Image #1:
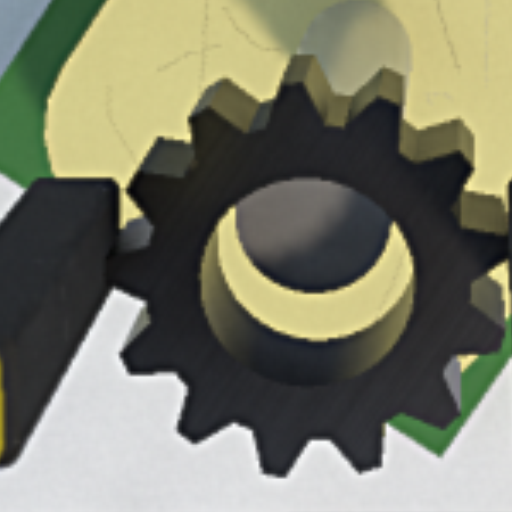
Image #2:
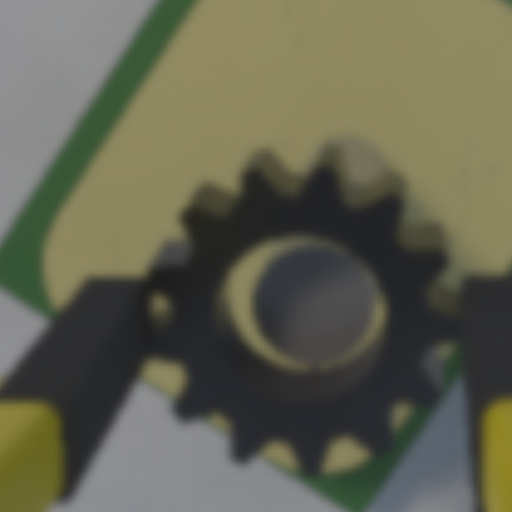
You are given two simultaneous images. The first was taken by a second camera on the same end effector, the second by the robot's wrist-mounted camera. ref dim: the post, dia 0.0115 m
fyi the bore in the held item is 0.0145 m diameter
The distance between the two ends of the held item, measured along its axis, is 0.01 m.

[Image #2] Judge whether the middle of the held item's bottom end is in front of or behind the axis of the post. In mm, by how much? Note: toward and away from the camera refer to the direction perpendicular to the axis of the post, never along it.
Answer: 1.5 mm in front

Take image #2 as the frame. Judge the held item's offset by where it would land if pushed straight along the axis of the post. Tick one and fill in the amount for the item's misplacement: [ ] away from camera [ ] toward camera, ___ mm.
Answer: Toward camera, 1.5 mm

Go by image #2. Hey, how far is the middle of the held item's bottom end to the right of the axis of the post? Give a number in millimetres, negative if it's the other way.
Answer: -0.7
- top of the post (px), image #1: (313, 217)
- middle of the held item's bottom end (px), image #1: (317, 242)
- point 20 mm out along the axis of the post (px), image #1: (289, 306)
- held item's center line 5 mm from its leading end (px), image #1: (312, 263)
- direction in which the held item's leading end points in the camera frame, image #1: [0.02, -0.11, 0.99]
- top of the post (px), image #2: (312, 305)
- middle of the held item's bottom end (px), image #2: (308, 291)
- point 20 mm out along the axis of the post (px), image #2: (295, 375)
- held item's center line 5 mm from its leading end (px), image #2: (304, 306)
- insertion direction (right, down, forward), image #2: [0.02, -0.11, 0.99]
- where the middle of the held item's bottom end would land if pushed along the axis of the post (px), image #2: (309, 288)
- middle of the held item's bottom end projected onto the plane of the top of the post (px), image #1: (318, 238)

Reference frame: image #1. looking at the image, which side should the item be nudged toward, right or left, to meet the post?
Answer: left

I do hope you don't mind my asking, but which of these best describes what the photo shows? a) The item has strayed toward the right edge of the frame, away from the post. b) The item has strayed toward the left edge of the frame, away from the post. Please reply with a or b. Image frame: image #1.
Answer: a
